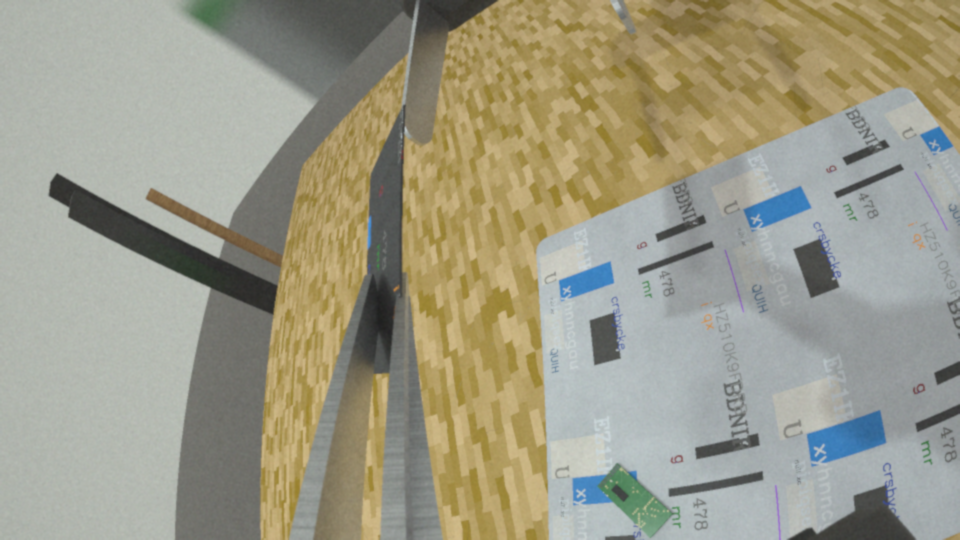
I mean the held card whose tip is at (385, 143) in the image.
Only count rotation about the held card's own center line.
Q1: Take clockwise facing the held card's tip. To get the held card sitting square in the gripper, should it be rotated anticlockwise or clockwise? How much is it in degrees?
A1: 19 deg clockwise
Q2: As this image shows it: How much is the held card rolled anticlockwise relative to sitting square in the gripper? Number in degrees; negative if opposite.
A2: -19
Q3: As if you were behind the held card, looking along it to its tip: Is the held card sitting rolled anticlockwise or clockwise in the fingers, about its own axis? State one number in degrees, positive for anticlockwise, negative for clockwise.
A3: -19
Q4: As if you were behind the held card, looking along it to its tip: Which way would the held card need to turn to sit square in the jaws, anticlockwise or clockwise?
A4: anticlockwise
